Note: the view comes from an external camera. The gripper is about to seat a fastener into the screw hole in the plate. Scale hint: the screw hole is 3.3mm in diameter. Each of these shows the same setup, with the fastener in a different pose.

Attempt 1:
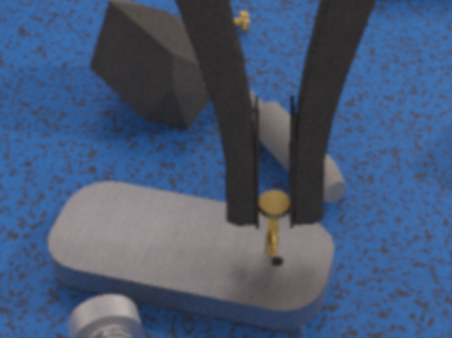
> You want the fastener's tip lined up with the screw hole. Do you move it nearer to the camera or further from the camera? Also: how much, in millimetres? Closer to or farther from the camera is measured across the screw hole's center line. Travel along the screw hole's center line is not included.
nearer, 1.6 mm

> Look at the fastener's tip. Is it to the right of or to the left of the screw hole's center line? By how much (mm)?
left, 1.4 mm

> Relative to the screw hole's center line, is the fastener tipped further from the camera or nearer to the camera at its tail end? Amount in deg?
nearer, 2°

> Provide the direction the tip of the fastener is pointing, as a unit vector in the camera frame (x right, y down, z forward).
[-0.08, 0.69, 0.72]

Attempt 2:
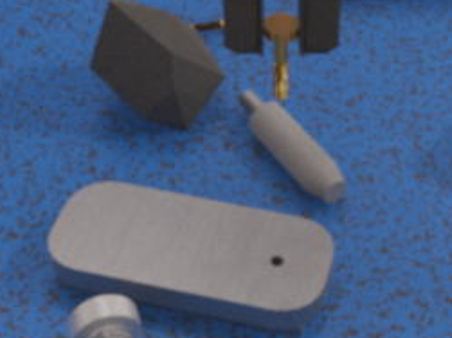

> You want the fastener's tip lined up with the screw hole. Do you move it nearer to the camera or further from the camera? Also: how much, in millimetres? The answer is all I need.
0.0 mm

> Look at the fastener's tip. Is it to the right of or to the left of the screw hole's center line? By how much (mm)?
0.0 mm

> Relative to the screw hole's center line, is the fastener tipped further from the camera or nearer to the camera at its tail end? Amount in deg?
0°

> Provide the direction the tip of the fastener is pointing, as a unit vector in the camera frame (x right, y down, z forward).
[-0.05, 0.72, 0.69]

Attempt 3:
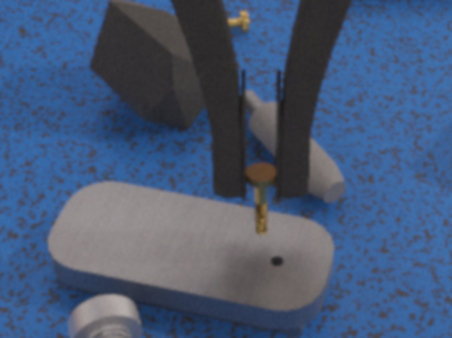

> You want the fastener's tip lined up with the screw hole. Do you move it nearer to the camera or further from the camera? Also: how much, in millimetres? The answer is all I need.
nearer, 5.5 mm

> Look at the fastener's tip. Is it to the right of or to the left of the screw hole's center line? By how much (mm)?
left, 3.7 mm

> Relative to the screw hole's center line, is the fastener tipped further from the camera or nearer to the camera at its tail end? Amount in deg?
further, 7°

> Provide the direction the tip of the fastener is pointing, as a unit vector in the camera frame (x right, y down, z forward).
[-0.04, 0.80, 0.60]

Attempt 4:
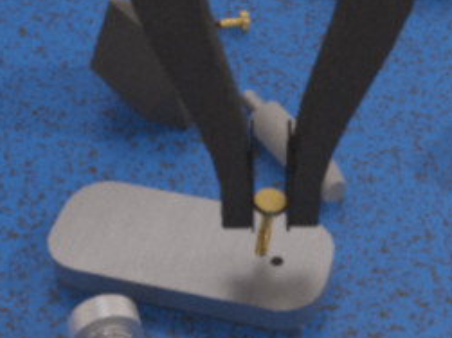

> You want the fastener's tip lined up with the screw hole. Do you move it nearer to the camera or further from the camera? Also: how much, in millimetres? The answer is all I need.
nearer, 0.2 mm

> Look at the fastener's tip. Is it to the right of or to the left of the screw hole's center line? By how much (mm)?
left, 3.8 mm

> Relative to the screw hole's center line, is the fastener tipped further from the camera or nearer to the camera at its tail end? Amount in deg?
0°

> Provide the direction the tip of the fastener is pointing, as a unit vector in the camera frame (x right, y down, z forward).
[-0.17, 0.72, 0.68]

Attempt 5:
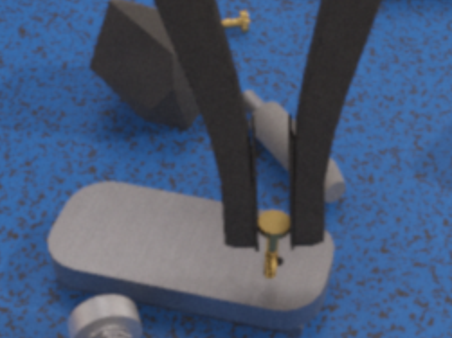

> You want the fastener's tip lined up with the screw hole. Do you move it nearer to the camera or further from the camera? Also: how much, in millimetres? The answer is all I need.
further, 7.1 mm

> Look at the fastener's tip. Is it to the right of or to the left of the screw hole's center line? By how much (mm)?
left, 1.6 mm

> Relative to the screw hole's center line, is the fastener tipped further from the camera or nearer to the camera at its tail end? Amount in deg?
0°

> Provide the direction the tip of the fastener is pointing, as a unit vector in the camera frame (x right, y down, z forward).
[-0.10, 0.72, 0.69]

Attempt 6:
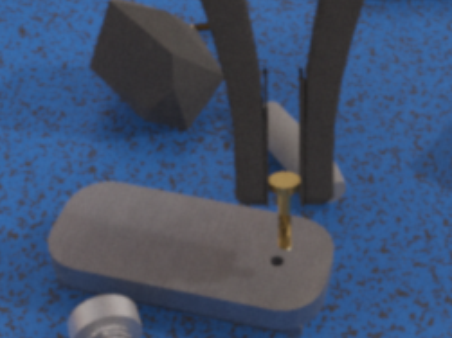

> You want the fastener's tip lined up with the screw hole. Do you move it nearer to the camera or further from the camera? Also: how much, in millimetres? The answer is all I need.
further, 2.3 mm

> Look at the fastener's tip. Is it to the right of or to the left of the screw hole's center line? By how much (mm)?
right, 1.8 mm

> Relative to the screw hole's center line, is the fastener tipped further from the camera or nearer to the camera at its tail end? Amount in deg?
further, 15°

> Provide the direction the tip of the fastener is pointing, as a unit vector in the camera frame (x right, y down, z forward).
[-0.02, 0.87, 0.49]

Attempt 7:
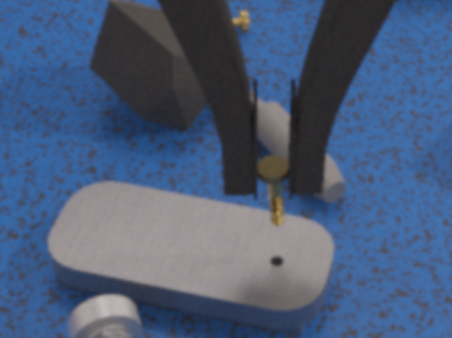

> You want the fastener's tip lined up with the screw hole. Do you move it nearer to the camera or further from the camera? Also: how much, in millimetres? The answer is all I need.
nearer, 2.1 mm

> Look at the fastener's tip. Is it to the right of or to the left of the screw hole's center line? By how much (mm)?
0.0 mm

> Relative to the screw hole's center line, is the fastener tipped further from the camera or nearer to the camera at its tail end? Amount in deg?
0°

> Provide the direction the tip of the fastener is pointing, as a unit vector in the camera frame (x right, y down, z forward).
[0.02, 0.72, 0.70]

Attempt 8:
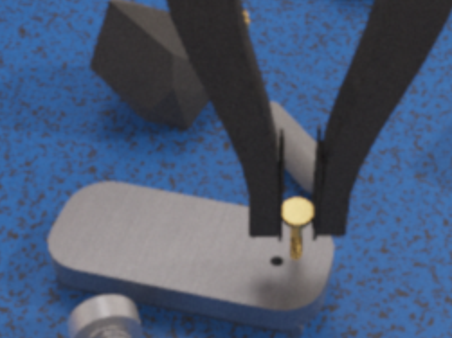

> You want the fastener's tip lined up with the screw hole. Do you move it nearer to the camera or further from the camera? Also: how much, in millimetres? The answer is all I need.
nearer, 0.6 mm

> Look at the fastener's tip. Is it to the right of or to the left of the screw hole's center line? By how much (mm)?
right, 4.4 mm

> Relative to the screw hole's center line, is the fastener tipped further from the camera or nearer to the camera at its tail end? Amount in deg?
nearer, 7°

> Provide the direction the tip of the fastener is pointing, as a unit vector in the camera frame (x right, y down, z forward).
[-0.05, 0.62, 0.78]
